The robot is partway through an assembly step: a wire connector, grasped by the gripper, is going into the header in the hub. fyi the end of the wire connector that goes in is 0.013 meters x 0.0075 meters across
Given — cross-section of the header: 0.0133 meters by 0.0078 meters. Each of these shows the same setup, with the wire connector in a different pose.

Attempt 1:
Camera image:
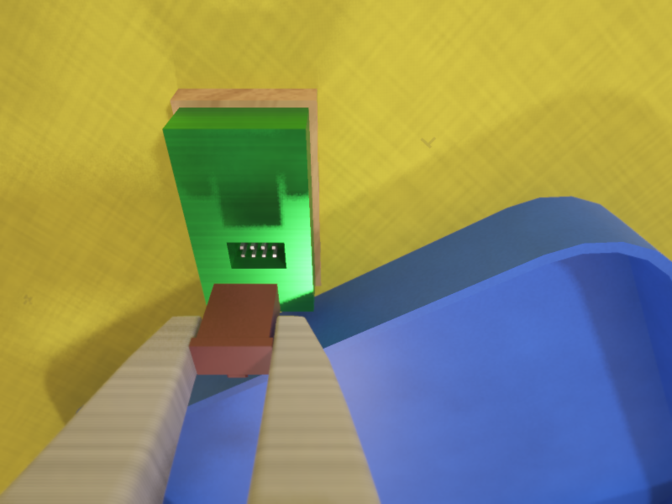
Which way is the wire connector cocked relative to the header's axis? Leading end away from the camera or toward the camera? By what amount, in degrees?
0°

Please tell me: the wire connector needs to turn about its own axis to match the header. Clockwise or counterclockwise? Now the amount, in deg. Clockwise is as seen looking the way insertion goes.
0°

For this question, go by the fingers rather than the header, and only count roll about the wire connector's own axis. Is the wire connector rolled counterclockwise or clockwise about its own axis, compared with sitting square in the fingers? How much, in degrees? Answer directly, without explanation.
0°

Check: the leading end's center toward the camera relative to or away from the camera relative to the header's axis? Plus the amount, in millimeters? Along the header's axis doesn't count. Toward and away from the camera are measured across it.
0.0 mm

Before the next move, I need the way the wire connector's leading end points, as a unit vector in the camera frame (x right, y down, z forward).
[0.00, -0.61, 0.79]

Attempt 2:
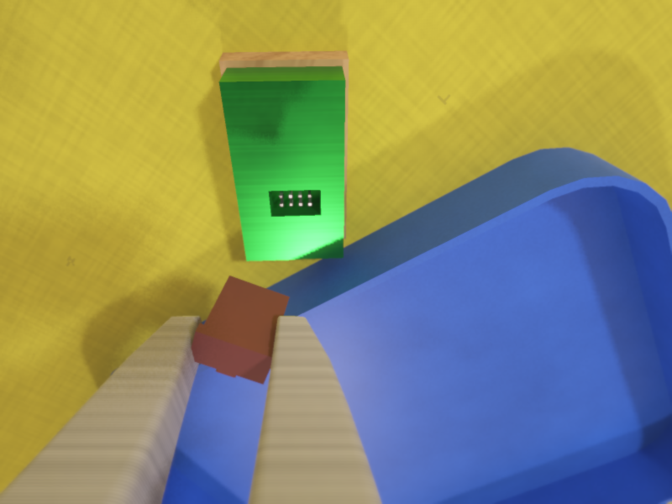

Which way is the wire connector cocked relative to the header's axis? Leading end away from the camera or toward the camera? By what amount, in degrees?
Away, 1°

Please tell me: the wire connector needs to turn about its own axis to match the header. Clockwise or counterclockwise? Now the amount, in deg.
Counterclockwise, 20°

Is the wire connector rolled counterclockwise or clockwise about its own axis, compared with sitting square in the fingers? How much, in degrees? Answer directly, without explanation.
Clockwise, 20°

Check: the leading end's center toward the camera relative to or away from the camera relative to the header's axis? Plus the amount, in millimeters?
Away, 5.8 mm

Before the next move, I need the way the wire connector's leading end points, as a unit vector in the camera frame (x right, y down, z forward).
[0.12, -0.56, 0.82]

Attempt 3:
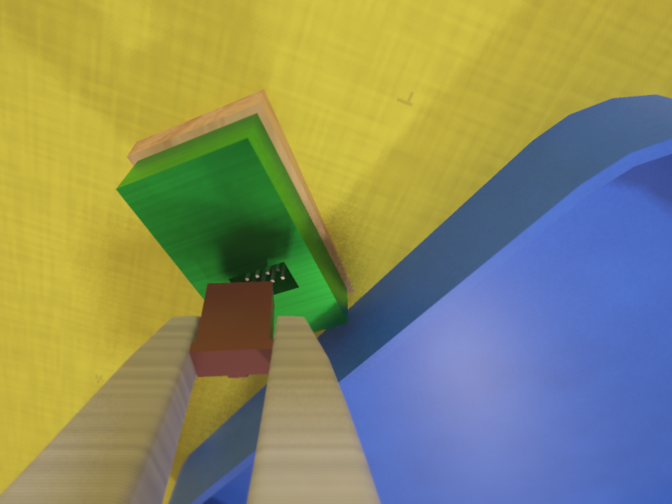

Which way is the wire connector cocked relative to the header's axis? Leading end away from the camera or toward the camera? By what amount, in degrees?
Toward, 3°

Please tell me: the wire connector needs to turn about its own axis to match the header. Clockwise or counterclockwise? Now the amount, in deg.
Counterclockwise, 23°

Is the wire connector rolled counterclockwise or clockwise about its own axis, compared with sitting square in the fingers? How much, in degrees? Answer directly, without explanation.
Clockwise, 2°

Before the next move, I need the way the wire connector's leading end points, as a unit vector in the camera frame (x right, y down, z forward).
[-0.07, -0.68, 0.73]

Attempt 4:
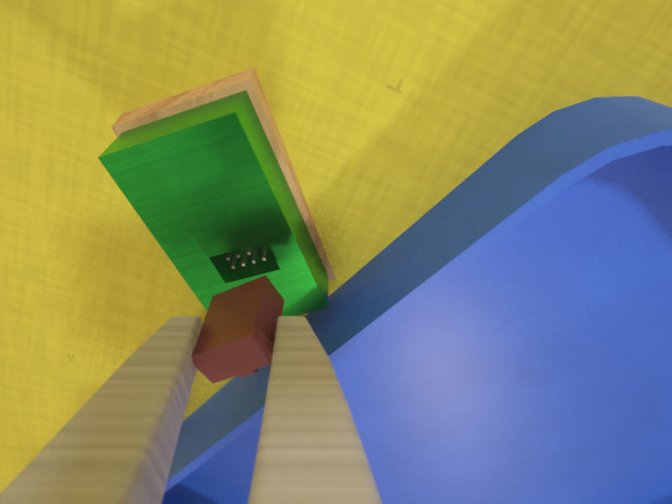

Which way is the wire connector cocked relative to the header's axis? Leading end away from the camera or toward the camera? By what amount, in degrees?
Away, 2°

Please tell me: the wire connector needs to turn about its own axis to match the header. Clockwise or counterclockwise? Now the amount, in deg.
Clockwise, 9°

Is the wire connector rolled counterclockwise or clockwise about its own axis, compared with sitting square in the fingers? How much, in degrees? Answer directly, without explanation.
Counterclockwise, 26°

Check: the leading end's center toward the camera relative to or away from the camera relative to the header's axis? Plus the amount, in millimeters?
Away, 3.4 mm

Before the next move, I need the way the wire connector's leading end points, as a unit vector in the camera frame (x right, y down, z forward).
[0.01, -0.59, 0.81]

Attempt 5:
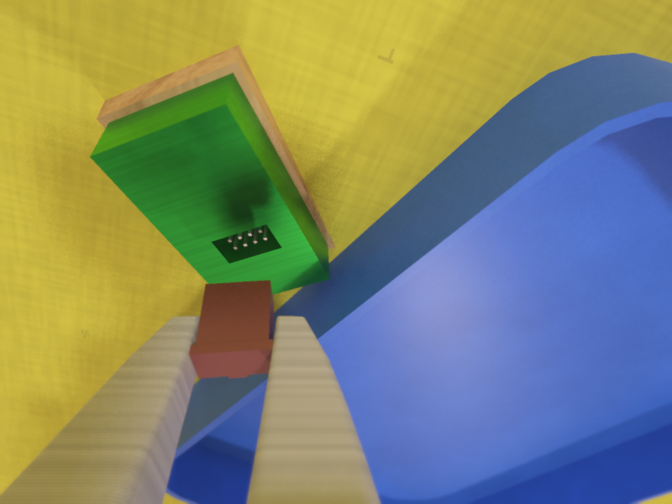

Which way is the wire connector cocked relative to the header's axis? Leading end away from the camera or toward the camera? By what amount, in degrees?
Away, 3°

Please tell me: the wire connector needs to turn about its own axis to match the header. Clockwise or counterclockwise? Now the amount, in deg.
Counterclockwise, 20°

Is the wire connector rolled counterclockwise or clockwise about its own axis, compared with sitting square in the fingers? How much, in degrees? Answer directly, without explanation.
0°

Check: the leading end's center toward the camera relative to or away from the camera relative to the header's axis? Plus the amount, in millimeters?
Away, 3.2 mm

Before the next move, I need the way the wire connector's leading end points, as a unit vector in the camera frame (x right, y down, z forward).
[-0.09, -0.70, 0.71]

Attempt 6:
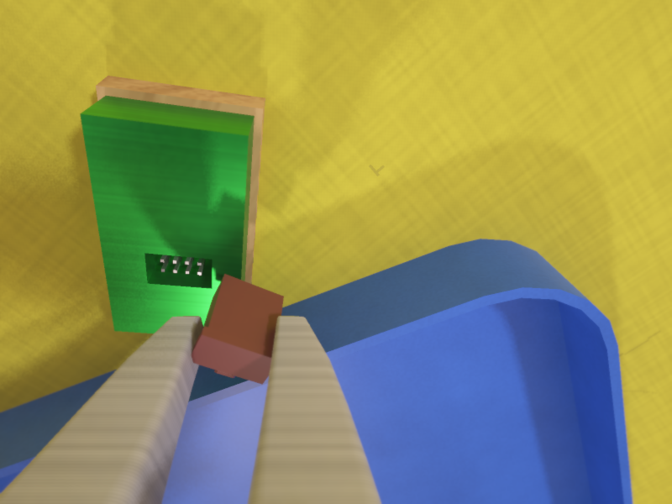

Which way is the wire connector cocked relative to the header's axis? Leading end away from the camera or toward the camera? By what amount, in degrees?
Toward, 5°

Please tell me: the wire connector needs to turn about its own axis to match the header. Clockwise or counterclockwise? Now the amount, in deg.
Counterclockwise, 19°

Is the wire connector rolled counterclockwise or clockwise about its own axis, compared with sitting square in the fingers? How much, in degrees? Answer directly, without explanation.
Clockwise, 28°

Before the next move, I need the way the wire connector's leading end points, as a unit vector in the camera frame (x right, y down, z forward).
[0.00, -0.61, 0.79]

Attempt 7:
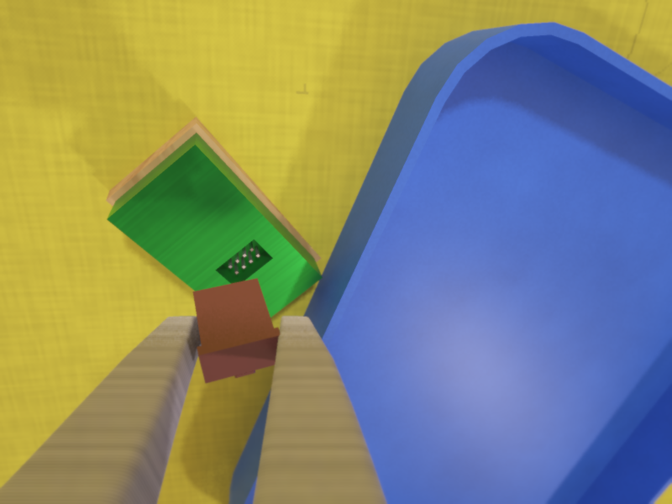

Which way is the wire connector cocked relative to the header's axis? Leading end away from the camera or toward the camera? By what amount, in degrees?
Toward, 10°

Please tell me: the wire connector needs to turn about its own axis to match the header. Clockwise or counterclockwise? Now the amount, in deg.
Counterclockwise, 35°

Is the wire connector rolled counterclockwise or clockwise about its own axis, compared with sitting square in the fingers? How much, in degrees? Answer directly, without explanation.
Clockwise, 2°

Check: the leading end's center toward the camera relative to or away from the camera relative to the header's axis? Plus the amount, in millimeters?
Toward, 6.6 mm

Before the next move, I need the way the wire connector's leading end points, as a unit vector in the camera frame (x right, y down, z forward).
[-0.34, -0.59, 0.73]
